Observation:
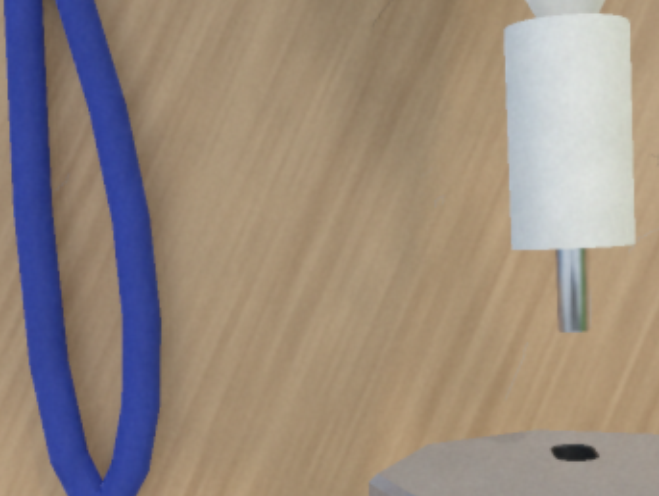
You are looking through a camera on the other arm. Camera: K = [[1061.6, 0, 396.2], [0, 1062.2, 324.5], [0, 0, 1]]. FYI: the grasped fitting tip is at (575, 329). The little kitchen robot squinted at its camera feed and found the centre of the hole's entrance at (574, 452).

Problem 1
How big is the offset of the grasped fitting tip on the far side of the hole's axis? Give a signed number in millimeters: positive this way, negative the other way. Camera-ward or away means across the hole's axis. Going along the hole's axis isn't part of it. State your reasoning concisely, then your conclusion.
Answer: Tip at (575, 329), hole at (574, 452)
Gap along the axis ≈ 13.9 mm
Pushed straight in, it lands at (579, 449)
Its miss has a component of 2.8 px away from the camera
Scale that way ≈ 1.96 px/mm
Offset = 2.8 / 1.96 = 1.4 mm
Answer: 1.4
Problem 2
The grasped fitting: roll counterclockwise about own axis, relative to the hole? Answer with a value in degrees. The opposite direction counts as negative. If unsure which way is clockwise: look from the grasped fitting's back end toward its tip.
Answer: -14
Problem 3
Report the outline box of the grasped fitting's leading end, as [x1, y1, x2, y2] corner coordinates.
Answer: [557, 325, 592, 332]
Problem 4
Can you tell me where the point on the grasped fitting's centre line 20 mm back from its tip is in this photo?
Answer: (570, 151)
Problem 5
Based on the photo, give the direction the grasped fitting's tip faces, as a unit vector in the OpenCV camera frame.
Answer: [0.05, 0.99, 0.10]
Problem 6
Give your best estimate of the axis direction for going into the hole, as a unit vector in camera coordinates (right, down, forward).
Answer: [0.05, 0.99, 0.10]
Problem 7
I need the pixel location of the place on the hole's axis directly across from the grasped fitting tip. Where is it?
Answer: (570, 330)
